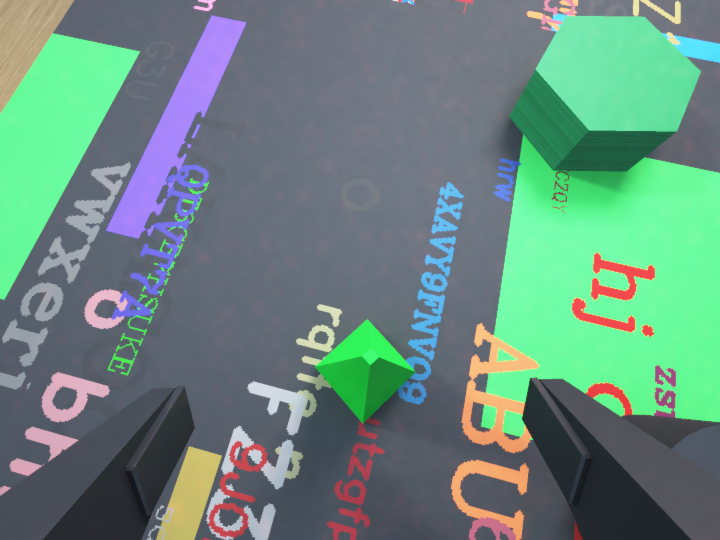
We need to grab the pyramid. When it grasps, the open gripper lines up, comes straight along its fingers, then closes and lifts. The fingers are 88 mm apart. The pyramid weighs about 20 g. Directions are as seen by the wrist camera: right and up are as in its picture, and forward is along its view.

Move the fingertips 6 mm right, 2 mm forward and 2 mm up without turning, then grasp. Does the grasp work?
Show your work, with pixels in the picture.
Open fingertips: (216, 394) and (542, 386)
Their height above the table: 52 mm
Way in: clear.
The fingers overlap it by 3 mm from their tips.
They meet a corner or a slope.
That's too steep for friction to hold.
Answer: No

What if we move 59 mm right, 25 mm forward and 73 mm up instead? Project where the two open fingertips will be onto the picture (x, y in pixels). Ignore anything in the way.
(404, 156) and (669, 151)

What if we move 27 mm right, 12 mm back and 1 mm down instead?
(283, 431) and (661, 421)
